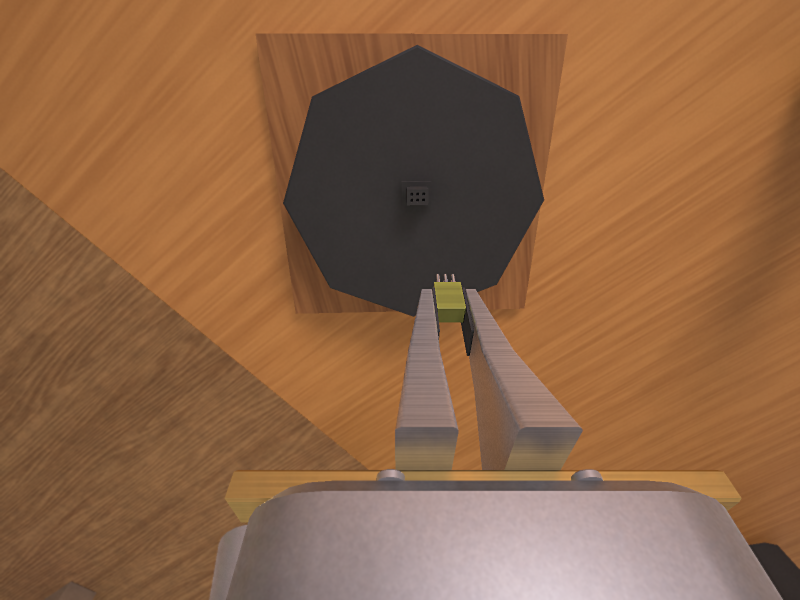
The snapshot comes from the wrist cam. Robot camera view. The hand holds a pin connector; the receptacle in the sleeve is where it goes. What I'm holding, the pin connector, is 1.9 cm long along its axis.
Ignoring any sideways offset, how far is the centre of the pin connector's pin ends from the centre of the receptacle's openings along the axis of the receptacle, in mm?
Hard to tell when looking along the axis: roughly 35 to 53 mm. A side view would settle it.
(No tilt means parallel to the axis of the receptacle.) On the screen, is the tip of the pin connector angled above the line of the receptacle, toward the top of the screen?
Yes
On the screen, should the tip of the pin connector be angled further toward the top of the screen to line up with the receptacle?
No
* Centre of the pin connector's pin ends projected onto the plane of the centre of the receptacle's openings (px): (430, 239)
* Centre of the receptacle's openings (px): (417, 197)
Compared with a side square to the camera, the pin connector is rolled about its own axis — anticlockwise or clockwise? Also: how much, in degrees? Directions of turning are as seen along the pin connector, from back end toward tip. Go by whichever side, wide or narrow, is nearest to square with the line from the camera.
11.5° clockwise
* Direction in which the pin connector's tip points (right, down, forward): [0.00, -0.64, 0.77]
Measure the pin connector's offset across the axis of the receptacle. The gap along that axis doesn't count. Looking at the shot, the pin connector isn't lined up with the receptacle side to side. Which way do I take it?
Left
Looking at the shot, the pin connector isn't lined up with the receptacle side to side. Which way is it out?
Right
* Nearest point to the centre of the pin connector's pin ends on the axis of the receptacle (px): (429, 224)
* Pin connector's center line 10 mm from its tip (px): (447, 296)
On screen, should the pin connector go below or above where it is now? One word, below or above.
above
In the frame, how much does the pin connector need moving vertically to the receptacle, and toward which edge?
18.9 mm, toward the top edge
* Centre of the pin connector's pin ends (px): (444, 278)
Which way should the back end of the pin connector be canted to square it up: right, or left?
It should be canted right.
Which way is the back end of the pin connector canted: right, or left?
It's canted left.
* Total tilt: 13.7°
